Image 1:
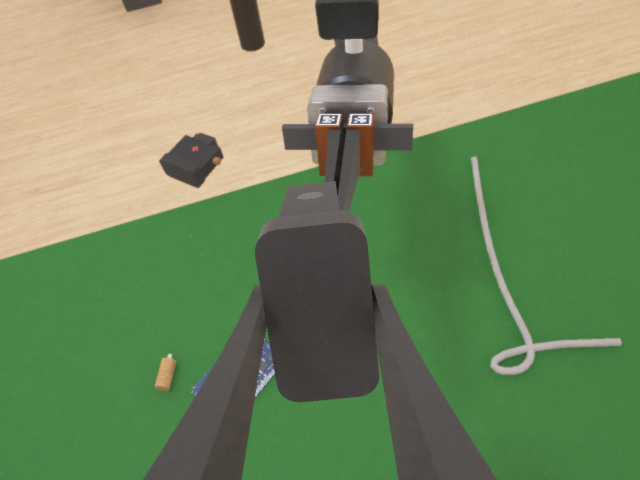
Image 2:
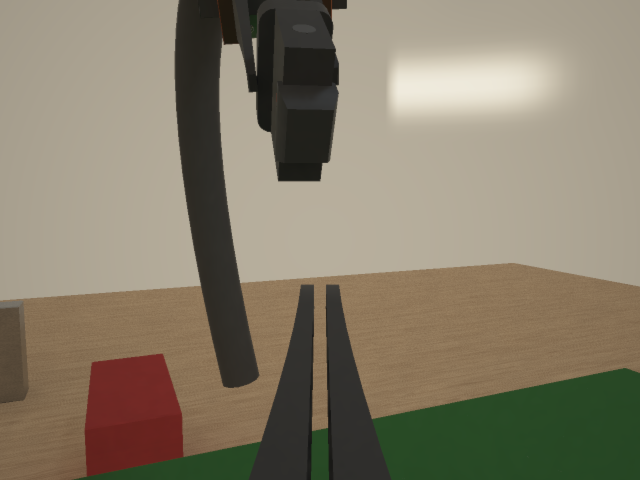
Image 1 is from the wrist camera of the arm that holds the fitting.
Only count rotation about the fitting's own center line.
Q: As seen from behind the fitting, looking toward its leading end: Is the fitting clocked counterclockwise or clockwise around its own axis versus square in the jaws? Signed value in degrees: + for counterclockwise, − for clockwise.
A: 7

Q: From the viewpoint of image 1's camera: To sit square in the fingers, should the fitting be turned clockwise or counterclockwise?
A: Clockwise

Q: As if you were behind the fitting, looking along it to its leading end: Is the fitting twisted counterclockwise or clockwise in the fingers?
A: Counterclockwise

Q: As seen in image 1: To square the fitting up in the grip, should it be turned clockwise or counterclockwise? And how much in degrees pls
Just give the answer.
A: 7° clockwise
